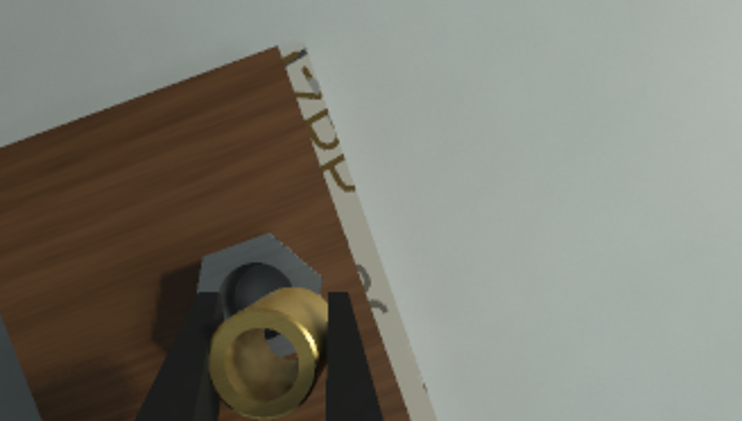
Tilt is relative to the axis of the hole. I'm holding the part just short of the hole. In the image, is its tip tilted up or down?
Up
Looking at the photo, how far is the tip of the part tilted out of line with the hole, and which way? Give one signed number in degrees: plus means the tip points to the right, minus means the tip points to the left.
4°
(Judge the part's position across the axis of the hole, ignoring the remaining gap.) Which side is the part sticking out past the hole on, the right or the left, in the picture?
right
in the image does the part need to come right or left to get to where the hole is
left
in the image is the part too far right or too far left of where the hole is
too far right
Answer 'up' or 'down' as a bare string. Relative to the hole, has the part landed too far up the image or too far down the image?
down
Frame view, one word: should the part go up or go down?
up
